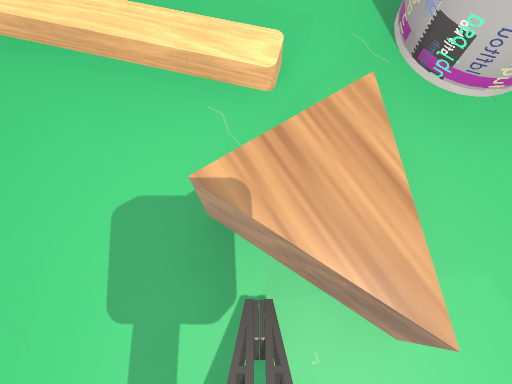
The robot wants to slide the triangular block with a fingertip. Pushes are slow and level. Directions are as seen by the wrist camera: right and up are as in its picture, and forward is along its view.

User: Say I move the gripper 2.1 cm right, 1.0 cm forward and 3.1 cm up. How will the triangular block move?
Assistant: It slides along with almost no turn.
